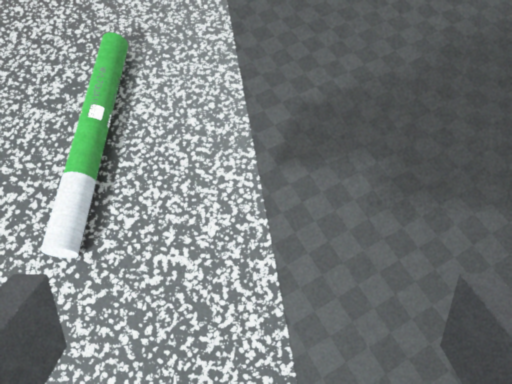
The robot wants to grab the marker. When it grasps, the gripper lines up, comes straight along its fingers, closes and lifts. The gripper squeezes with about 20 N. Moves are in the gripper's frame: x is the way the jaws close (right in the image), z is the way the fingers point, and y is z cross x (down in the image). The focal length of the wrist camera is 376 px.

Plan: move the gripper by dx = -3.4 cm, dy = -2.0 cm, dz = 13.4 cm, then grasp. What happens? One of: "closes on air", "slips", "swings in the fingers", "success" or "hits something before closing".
hits something before closing

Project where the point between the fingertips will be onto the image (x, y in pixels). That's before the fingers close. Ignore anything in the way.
(193, 116)

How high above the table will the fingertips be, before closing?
1.4 cm

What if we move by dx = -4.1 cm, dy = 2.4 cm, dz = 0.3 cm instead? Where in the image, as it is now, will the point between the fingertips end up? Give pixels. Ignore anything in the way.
(112, 371)

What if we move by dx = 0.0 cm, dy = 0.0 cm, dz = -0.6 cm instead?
(254, 330)
